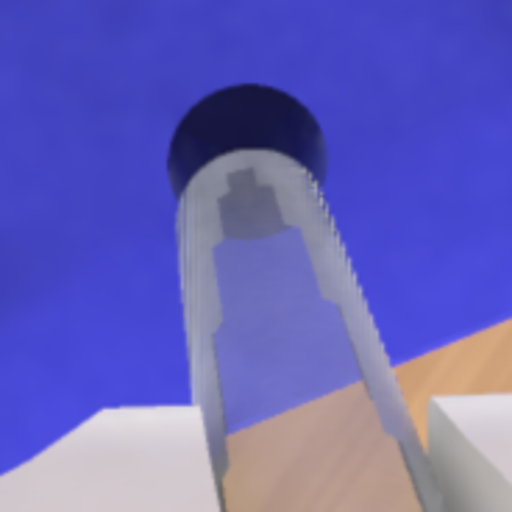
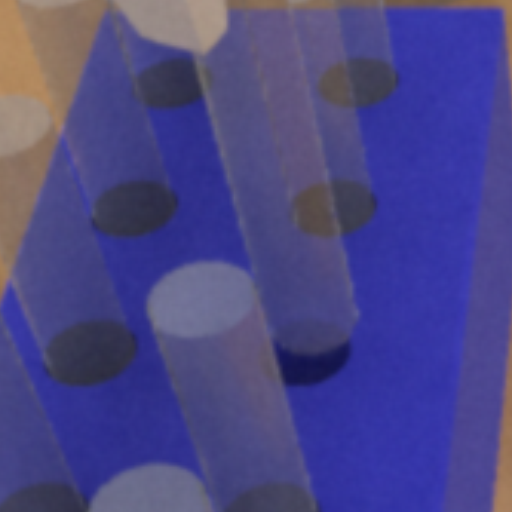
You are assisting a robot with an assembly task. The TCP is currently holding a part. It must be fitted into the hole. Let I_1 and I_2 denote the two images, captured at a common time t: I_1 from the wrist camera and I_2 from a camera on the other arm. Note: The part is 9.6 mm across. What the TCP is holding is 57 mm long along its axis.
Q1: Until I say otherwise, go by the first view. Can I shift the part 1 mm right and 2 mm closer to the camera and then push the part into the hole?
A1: Yes. It's already straight, so go ahead.
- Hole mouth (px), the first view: (247, 163)
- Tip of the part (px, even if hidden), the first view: (251, 220)
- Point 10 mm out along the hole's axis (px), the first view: (257, 204)
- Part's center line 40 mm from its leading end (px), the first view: (311, 472)
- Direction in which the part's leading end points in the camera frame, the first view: [0.00, -0.35, 0.94]
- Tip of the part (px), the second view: (314, 325)
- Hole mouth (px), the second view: (304, 352)
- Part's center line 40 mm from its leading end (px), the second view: (236, 8)
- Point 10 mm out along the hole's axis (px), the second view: (287, 286)
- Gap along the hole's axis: 5 mm
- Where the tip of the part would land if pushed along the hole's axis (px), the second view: (322, 358)
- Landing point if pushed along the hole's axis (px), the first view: (246, 198)
